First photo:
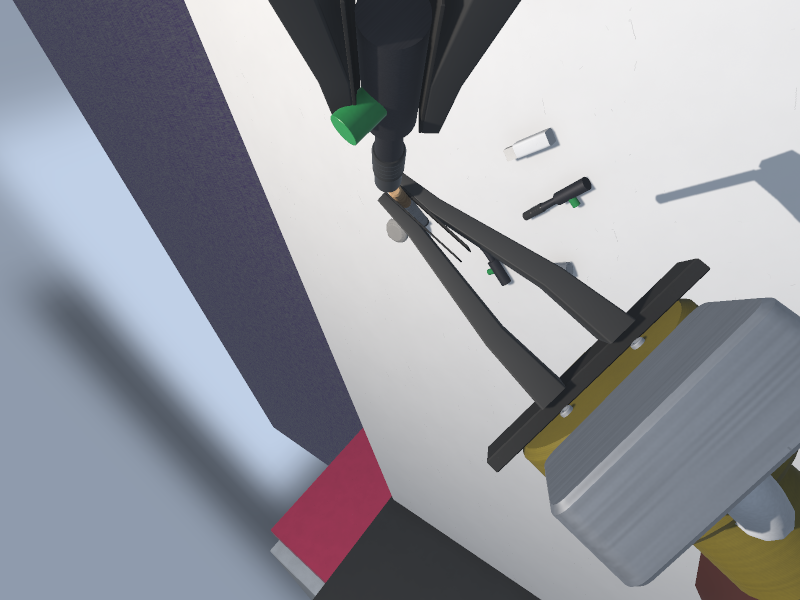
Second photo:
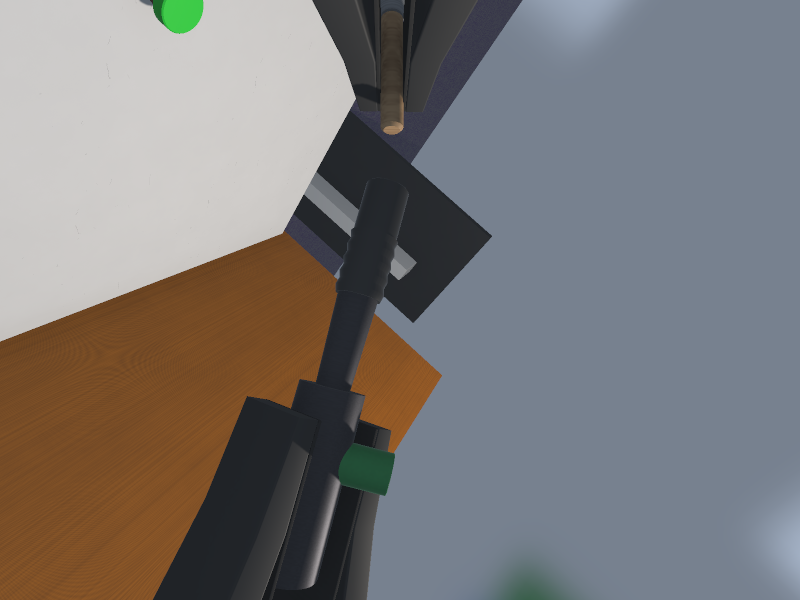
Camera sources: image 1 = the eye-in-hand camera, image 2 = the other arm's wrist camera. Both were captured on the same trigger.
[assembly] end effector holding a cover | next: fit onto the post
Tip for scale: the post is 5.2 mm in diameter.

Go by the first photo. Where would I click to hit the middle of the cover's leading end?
[387, 179]
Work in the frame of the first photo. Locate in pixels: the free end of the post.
[394, 190]
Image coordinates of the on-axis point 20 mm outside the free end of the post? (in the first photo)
[384, 178]
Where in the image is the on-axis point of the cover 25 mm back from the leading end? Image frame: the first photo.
[389, 149]
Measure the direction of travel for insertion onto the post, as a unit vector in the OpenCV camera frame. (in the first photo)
[0.17, -0.05, 0.98]
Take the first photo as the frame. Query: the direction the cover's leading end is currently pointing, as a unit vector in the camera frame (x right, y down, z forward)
[-0.04, 0.10, 0.99]
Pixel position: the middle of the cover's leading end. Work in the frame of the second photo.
[388, 188]
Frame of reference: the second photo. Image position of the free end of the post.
[391, 130]
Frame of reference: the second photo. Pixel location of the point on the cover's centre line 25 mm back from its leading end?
[358, 295]
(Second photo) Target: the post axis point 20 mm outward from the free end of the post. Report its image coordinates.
[391, 216]
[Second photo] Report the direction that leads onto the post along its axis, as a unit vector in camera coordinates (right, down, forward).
[0.00, -0.99, 0.14]
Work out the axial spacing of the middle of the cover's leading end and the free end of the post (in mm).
13 mm
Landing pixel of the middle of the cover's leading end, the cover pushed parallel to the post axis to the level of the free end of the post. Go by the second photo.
[388, 131]
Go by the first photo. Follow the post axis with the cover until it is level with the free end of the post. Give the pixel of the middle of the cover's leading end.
[394, 187]
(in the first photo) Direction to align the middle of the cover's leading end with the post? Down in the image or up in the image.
Down
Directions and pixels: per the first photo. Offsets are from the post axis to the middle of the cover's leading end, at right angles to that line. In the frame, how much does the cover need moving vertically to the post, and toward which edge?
1 mm, toward the bottom edge
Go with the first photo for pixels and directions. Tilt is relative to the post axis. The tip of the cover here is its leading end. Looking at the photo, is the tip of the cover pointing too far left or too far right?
It's pointing too far left.
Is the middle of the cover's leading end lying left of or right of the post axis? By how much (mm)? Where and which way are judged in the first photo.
0 mm
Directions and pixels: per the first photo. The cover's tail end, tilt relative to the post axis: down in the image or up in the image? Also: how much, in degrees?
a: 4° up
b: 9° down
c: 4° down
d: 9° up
d
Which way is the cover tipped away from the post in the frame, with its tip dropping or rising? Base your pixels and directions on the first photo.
dropping
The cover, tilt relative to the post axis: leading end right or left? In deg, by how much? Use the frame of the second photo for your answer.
Right, 14°
